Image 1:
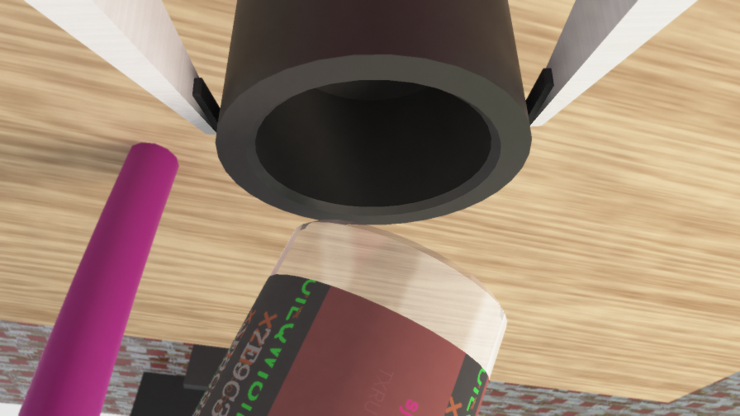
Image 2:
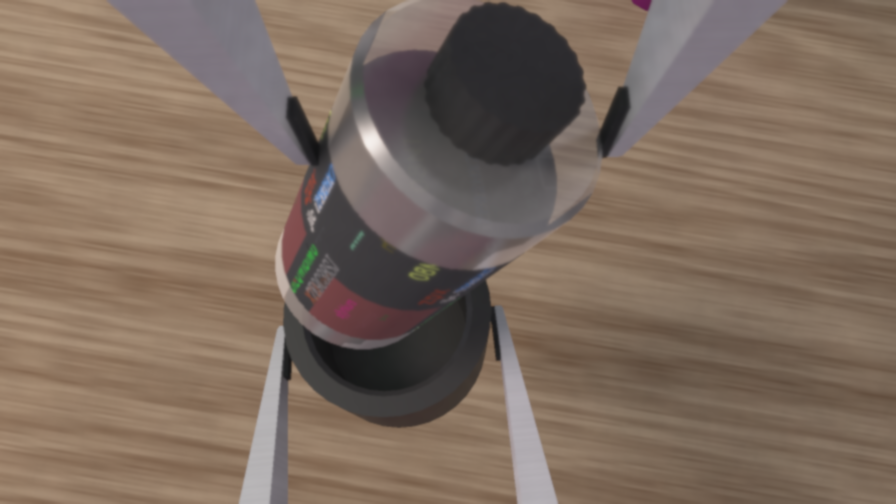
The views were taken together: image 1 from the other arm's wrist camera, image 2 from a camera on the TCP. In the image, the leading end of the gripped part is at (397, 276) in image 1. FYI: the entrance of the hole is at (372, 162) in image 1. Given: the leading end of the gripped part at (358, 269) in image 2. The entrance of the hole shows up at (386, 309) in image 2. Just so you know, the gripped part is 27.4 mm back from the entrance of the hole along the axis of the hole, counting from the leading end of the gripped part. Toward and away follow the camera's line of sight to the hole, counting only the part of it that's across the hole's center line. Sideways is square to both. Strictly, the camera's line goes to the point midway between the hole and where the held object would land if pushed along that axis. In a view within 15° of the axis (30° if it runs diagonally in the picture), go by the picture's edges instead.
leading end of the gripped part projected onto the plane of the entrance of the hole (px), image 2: (370, 292)
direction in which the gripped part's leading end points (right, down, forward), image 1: [0.41, -0.82, 0.39]
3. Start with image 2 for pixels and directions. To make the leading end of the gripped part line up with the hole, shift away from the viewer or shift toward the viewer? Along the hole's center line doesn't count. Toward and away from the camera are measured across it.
toward
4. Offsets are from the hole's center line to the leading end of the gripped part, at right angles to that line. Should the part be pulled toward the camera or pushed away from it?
pulled
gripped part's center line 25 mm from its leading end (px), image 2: (380, 241)
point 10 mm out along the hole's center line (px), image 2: (383, 302)
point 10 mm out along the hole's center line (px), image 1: (373, 198)
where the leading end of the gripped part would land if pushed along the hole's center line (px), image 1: (394, 176)
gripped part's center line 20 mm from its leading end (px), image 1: (363, 355)
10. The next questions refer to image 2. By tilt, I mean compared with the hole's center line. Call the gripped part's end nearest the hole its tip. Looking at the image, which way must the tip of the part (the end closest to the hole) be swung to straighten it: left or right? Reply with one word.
right
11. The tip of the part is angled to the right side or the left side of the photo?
It is angled to the left side.
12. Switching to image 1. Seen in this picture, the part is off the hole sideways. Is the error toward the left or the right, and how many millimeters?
Toward the right, 5 mm
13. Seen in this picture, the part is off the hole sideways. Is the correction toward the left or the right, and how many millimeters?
Toward the left, 5 mm
